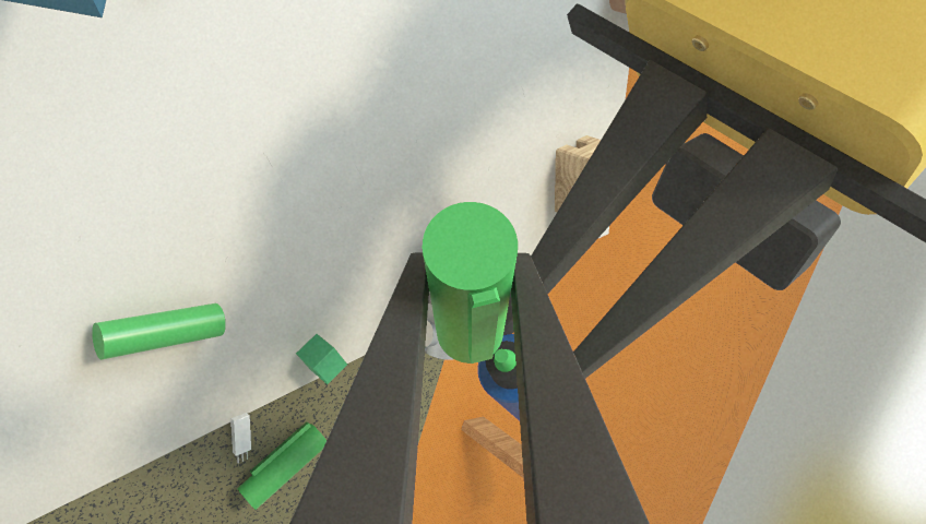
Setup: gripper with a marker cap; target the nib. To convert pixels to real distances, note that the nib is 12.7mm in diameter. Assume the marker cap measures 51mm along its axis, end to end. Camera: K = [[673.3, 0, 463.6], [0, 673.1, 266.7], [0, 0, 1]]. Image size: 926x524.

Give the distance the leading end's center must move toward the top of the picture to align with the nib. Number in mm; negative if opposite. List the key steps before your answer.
Leading end at [469, 330], nib at [501, 355]
Gap along the axis ≈ 29.8 mm
Pushed straight on, it lands at [497, 361]
Its miss has a component of 5.2 px toward the bottom of the picture
Scale that way ≈ 3.61 px/mm
Offset = 5.2 / 3.61 = 1.4 mm
Answer: +1.4

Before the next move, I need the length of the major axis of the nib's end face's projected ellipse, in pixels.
14 px

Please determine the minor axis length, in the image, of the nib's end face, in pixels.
13 px

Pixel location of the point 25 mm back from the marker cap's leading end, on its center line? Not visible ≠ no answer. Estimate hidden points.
[470, 296]

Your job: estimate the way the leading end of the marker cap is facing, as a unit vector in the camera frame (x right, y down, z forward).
[0.01, 0.36, 0.93]

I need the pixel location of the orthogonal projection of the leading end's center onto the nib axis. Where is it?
[474, 324]

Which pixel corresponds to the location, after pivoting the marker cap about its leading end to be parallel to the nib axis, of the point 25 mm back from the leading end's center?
[438, 295]
